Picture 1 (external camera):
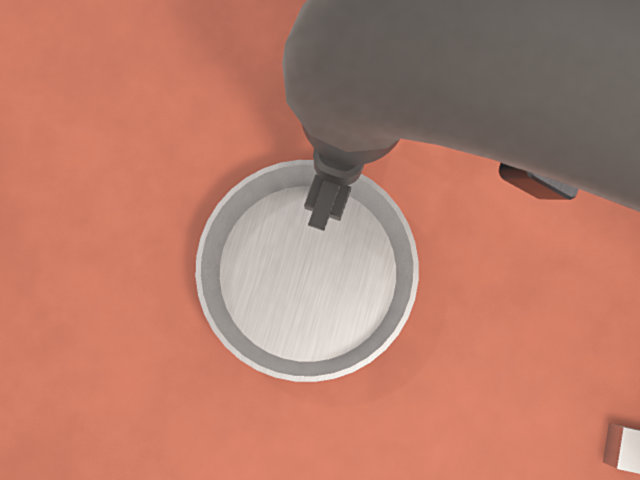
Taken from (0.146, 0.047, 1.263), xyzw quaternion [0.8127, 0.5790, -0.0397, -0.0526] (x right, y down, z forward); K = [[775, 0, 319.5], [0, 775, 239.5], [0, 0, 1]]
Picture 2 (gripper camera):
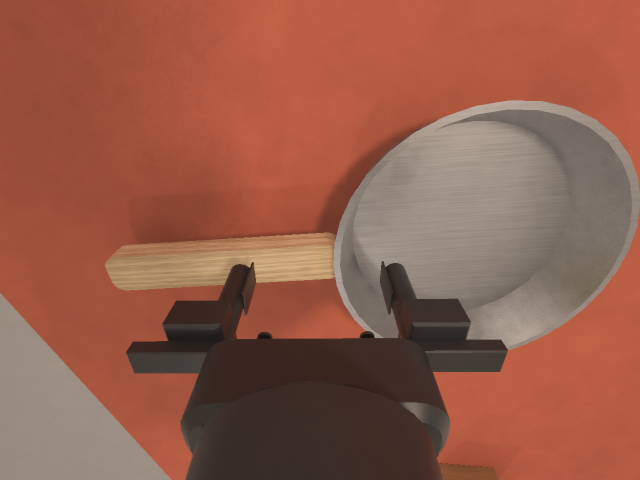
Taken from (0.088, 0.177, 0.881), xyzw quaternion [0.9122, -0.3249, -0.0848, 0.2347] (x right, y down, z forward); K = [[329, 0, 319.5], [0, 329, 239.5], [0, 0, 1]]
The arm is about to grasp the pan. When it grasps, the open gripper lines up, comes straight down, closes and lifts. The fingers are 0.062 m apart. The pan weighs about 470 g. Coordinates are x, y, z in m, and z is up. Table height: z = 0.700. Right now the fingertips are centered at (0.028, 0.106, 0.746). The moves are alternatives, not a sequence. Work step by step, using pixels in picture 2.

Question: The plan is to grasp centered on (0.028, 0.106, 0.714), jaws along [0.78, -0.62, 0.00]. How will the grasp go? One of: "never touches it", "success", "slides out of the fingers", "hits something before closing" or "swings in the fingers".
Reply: Open fingertips: (264, 241) and (371, 240)
Their height above the table: 0.014 m
Way in: a finger hits the pan at (258, 248).
Answer: hits something before closing

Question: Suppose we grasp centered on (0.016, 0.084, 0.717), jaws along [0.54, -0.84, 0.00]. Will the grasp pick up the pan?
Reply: Open fingertips: (274, 265) and (371, 291)
Their height above the table: 0.017 m
Way in: a finger hits the pan at (270, 281).
Answer: No

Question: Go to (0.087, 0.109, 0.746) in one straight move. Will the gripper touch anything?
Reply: Path of the gripper's tip: (317, 272) to (416, 196)
Height above the table: 0.046 m to 0.046 m
Nothing is in the way.
Answer: No
